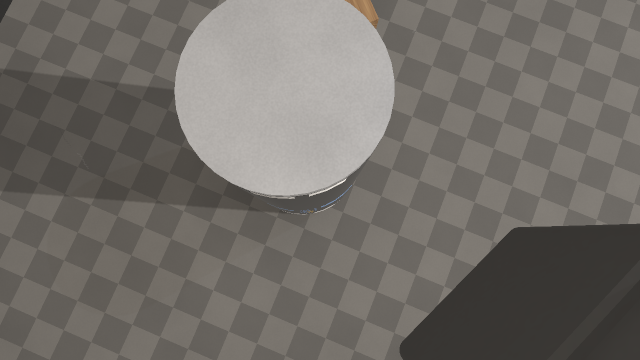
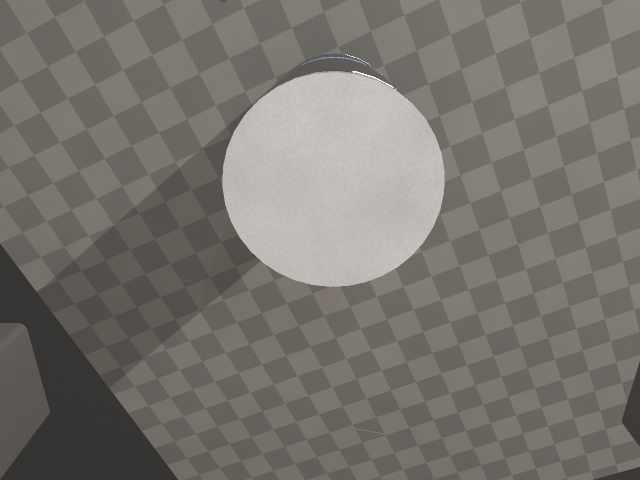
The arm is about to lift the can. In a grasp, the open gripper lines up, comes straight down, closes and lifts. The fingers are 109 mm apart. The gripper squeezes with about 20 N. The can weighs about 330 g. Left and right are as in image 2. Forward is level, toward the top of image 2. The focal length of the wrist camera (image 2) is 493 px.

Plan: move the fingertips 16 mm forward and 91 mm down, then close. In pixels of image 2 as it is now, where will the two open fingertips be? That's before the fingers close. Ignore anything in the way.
(174, 165) and (493, 166)

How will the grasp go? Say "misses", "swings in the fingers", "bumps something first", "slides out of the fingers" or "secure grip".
secure grip

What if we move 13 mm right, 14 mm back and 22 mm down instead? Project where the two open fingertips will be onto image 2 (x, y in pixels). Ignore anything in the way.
(157, 360) and (623, 366)

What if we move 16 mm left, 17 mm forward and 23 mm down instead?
(9, 236) and (513, 240)
